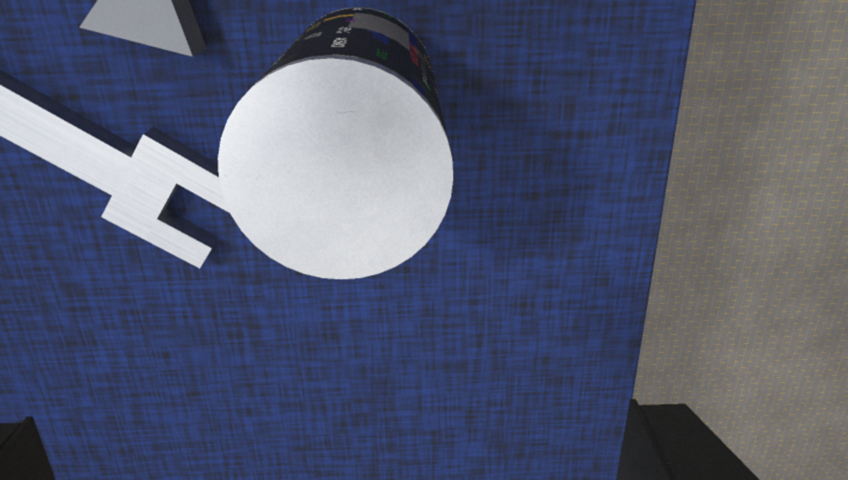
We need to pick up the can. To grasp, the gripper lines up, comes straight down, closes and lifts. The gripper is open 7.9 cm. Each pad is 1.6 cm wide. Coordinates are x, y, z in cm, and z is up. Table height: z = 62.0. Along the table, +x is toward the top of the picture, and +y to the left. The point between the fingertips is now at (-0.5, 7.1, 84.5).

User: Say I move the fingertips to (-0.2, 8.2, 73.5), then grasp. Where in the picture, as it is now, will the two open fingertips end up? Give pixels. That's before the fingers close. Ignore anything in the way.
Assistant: (198, 168) and (470, 163)

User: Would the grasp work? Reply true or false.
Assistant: true

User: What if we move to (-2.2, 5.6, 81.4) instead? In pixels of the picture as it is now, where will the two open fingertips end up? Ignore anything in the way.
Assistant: (233, 402) and (637, 390)

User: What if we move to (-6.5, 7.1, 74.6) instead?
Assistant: (253, 367) and (499, 361)
